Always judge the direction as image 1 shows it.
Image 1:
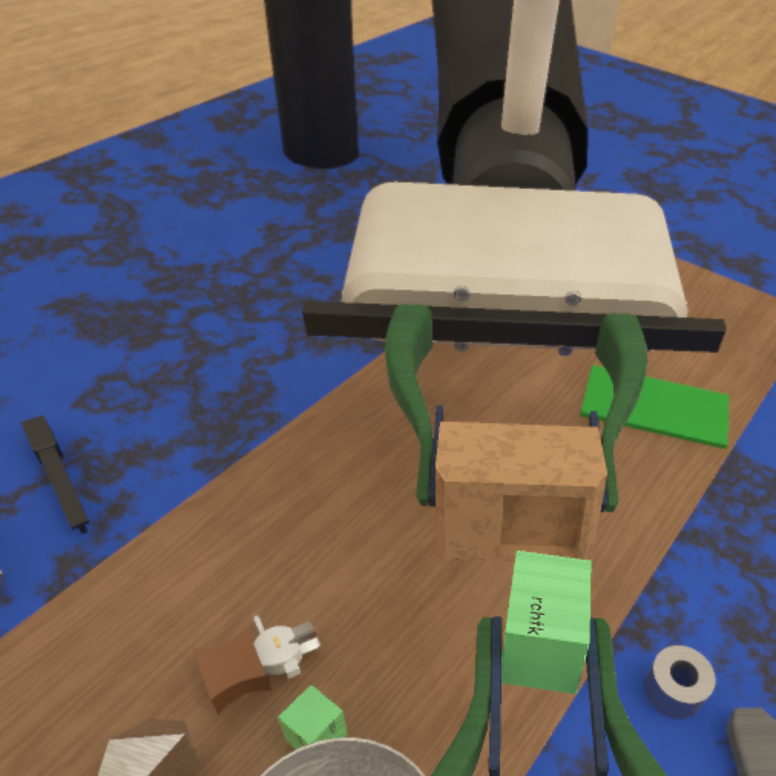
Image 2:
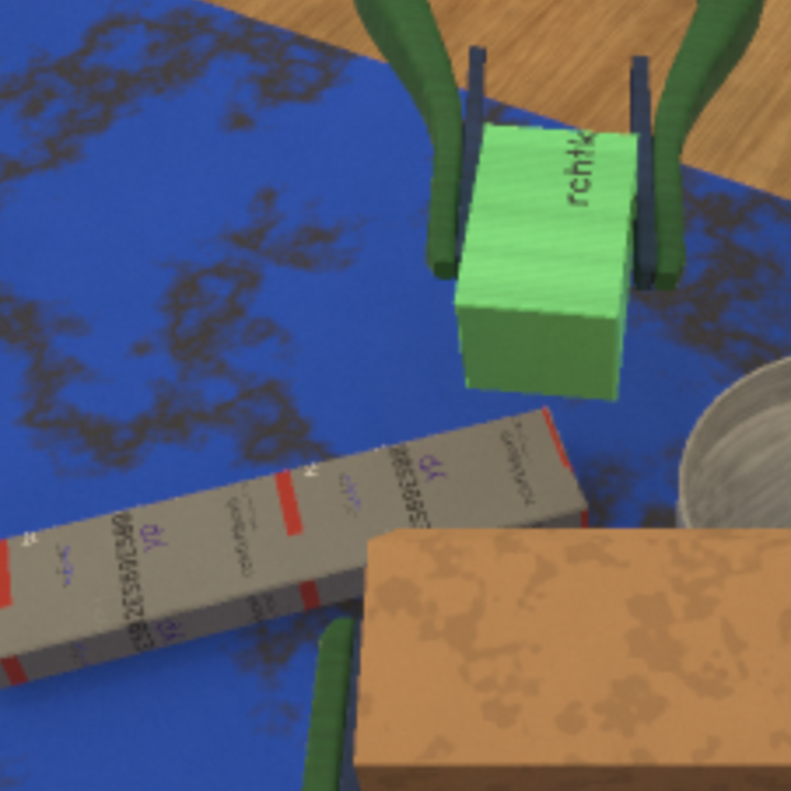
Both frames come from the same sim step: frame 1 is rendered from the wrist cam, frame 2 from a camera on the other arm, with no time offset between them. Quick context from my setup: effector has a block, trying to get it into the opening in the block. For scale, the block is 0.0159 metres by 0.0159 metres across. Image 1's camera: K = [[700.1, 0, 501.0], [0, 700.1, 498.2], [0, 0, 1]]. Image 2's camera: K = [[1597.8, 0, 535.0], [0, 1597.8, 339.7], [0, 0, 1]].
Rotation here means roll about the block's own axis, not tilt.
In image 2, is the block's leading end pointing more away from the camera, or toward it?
toward
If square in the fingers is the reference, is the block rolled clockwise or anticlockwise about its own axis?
clockwise
